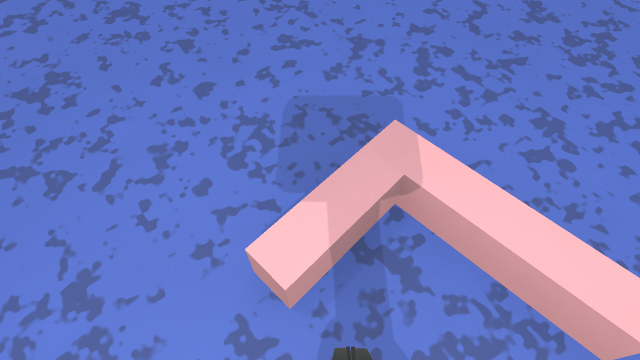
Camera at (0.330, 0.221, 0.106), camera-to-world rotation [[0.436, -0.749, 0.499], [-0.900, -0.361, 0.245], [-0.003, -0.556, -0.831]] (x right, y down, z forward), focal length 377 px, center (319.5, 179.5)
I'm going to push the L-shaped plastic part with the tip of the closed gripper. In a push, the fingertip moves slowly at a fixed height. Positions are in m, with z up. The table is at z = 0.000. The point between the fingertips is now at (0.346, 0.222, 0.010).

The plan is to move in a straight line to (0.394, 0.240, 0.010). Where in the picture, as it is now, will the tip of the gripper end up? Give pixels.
(356, 175)

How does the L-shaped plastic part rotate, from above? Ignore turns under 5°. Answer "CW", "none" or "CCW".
CW
